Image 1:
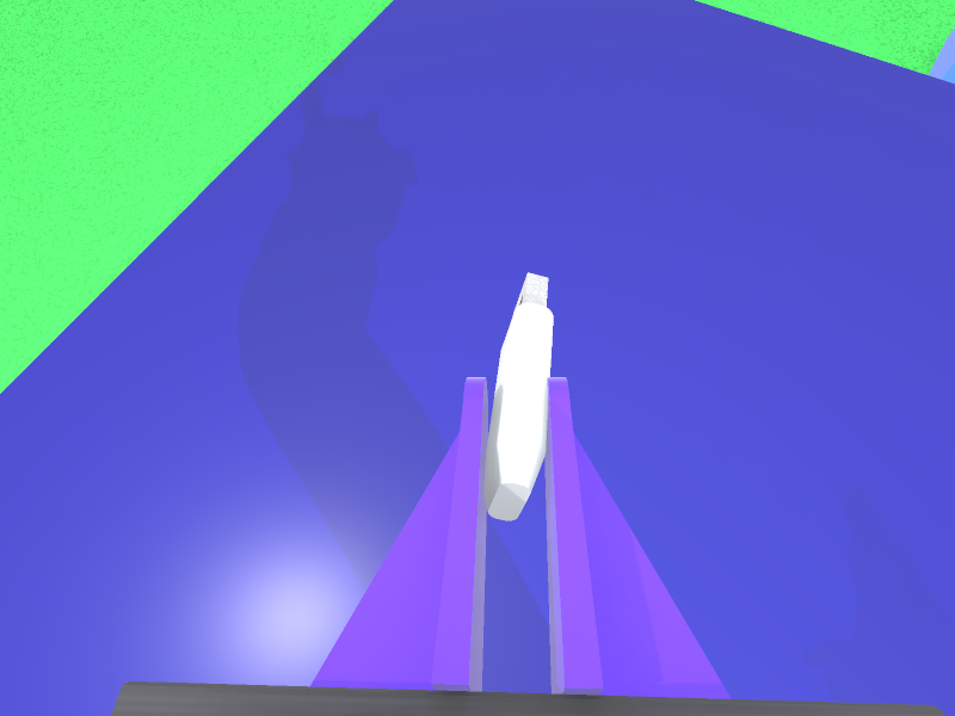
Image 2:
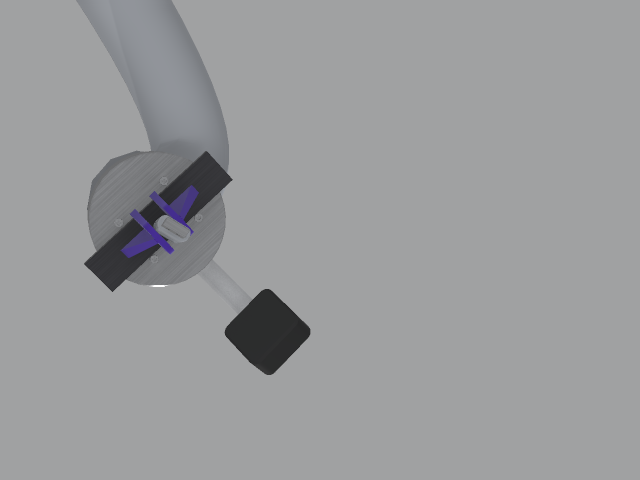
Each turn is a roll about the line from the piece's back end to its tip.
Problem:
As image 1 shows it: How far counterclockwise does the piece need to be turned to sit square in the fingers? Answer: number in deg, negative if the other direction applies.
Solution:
15
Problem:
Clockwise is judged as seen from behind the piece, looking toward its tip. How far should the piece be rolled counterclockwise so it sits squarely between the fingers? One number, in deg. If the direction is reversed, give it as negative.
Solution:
15
